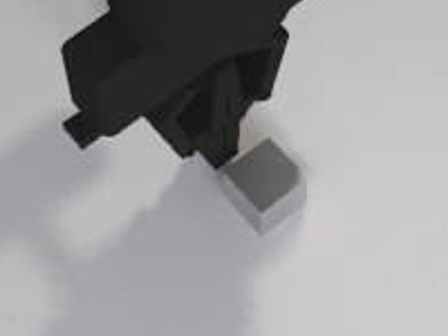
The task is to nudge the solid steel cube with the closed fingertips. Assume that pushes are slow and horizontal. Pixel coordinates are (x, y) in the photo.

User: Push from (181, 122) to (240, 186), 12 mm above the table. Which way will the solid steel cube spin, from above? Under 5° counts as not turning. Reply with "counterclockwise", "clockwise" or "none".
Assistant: counterclockwise
